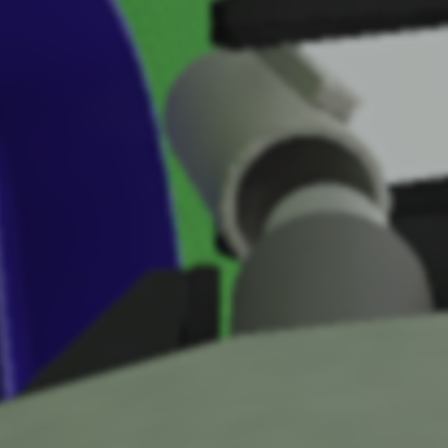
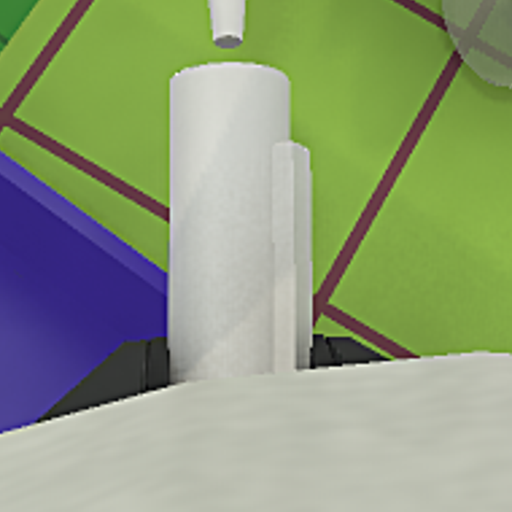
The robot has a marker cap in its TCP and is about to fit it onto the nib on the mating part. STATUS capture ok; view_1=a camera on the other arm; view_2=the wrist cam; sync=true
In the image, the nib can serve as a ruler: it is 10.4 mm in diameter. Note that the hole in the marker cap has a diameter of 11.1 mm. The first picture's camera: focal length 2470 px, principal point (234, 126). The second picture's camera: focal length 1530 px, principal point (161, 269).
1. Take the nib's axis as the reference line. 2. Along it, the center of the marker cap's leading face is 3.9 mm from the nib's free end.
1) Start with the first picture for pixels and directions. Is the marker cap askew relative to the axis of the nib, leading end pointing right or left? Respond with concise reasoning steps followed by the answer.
Leading end at (305, 205)
30 mm back along its center line: (250, 138)
If it were straight, that would be at (303, 132)
The difference has a component of 52.6 px left
At about 11.29 px/mm, that's 52.6 / 11.29 = 4.7 mm
Its back end leans asin(4.7 / 30) = 9° that way, so its leading end points right
Final answer: Right
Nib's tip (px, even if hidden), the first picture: (324, 216)
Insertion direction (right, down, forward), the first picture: [-0.02, 0.18, -0.98]
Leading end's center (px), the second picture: (229, 79)
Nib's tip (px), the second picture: (228, 42)
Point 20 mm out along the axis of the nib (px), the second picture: (232, 212)
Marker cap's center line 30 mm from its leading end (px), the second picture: (230, 351)
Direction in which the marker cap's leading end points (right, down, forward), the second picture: [0.00, -0.99, 0.17]
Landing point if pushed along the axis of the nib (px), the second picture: (228, 47)
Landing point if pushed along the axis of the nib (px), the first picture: (305, 216)
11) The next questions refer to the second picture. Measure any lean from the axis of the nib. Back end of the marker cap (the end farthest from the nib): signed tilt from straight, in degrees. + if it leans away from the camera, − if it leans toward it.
9°
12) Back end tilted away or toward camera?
away
